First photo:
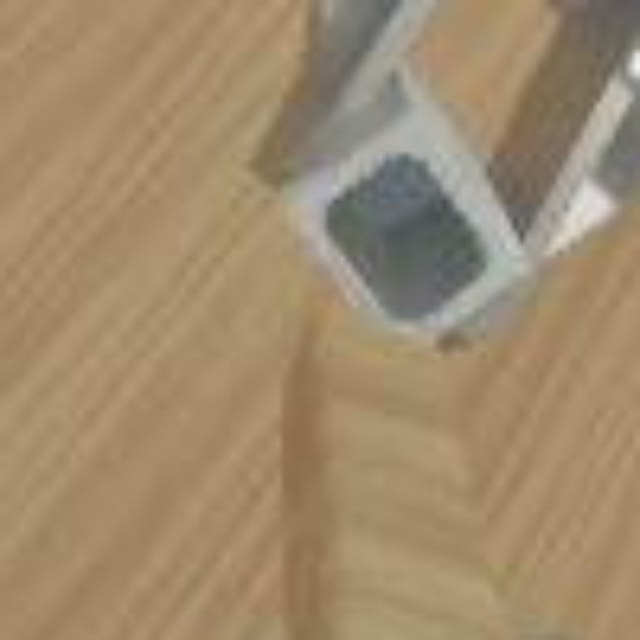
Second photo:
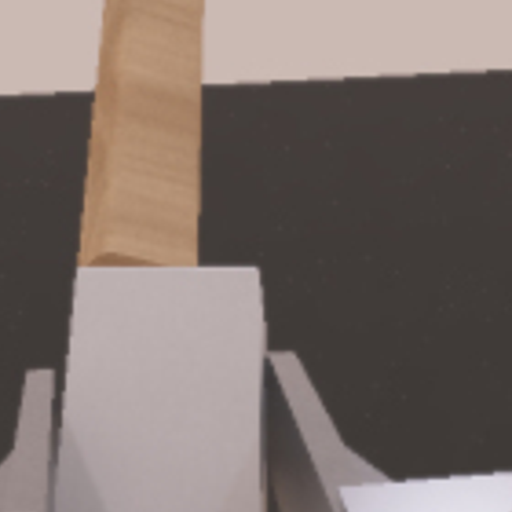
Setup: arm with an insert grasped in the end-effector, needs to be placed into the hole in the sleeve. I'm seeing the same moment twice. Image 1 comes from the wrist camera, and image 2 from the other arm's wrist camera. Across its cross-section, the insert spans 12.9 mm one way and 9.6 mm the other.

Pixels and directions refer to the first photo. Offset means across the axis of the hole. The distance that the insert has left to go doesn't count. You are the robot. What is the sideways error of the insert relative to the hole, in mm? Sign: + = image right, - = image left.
-7 mm
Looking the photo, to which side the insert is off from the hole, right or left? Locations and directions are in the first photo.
Left
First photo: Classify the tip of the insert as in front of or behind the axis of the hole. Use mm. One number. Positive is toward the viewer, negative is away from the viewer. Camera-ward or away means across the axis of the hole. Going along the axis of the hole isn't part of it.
-10
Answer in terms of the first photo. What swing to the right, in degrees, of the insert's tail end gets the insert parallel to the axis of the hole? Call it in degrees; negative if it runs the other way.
0
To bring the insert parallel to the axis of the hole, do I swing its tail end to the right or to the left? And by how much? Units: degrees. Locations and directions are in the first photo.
0°
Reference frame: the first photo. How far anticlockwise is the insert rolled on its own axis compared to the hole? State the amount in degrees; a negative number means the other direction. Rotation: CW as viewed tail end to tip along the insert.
33
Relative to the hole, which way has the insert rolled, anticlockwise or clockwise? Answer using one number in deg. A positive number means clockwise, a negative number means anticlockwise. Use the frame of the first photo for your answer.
-33
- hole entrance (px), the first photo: [406, 240]
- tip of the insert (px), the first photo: [359, 375]
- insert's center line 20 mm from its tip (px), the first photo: [370, 456]
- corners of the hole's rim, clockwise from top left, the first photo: [312, 216], [408, 143], [499, 264], [403, 336]
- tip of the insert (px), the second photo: [136, 275]
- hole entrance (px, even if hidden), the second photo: [174, 294]
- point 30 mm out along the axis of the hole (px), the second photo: [184, 59]
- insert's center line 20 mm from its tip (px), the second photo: [146, 126]
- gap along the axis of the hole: 6 mm
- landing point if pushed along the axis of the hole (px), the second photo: [133, 326]
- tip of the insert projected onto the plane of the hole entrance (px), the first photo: [356, 353]
